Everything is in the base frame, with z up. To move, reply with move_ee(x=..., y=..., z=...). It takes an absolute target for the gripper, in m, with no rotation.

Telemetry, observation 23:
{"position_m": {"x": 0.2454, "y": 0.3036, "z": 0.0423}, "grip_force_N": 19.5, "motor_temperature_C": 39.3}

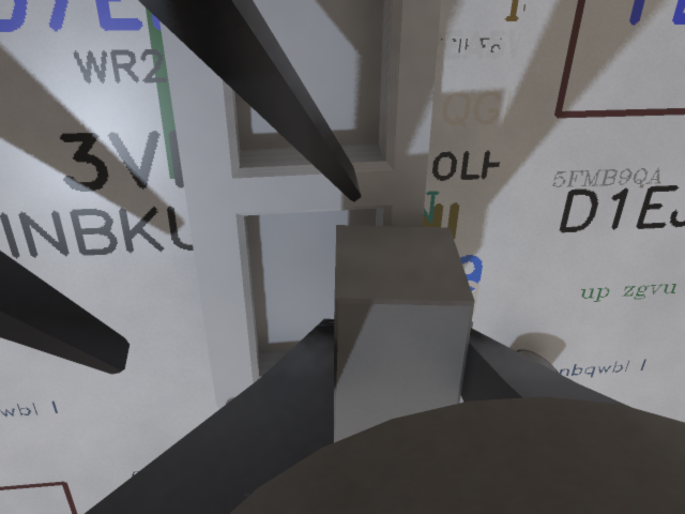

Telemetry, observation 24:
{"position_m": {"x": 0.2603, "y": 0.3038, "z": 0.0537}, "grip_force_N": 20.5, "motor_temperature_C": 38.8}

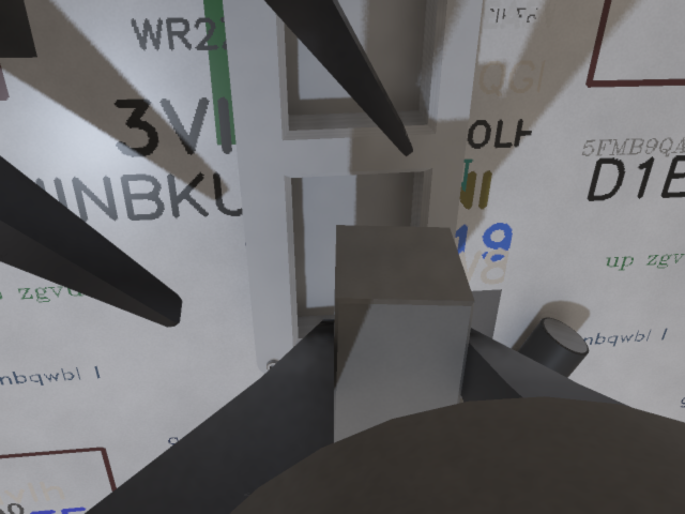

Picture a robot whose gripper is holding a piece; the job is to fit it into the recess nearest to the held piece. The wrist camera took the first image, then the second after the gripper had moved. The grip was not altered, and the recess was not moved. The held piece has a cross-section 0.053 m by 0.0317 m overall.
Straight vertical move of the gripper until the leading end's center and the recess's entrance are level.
move_ee(x=0.2603, y=0.3038, z=0.0371)
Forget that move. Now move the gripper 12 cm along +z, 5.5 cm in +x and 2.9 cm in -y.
move_ee(x=0.3153, y=0.2748, z=0.1737)
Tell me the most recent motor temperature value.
38.8 C
